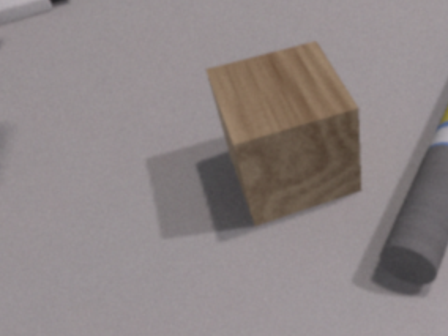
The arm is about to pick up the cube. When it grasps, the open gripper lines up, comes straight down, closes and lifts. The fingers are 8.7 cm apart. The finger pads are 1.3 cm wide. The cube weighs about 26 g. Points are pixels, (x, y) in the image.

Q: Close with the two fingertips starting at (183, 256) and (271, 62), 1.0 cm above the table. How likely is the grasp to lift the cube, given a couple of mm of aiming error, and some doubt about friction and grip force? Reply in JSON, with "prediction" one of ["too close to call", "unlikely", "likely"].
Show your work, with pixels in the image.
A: Way in: clear.
The fingers overlap it by 2.5 cm from their tips.
They meet a corner or a slope.
That's too steep for friction to hold.
Answer: {"prediction": "unlikely"}
